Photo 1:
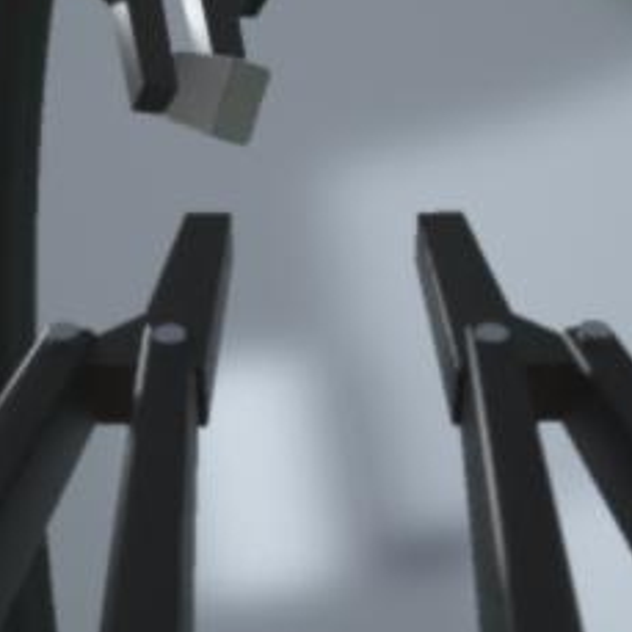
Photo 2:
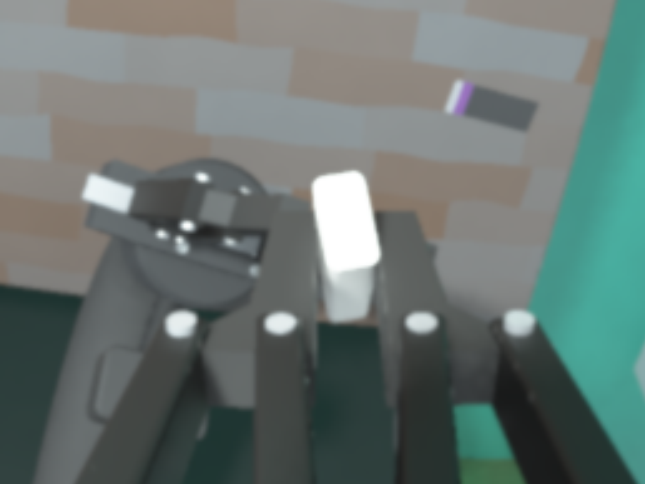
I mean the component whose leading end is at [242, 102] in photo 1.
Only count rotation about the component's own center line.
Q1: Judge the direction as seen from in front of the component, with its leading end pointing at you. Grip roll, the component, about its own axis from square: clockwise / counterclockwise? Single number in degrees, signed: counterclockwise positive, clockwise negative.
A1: -10

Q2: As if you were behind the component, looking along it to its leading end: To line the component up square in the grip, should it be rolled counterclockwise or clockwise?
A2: Clockwise

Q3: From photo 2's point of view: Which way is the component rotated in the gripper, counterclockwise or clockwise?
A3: Counterclockwise
